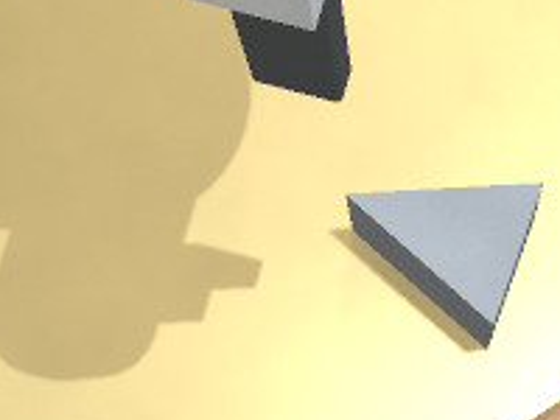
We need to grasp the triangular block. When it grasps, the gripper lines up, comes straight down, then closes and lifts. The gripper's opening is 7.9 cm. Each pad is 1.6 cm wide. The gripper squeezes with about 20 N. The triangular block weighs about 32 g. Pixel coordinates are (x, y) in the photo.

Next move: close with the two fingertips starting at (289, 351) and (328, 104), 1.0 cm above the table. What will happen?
The fingers miss it, and close on air.
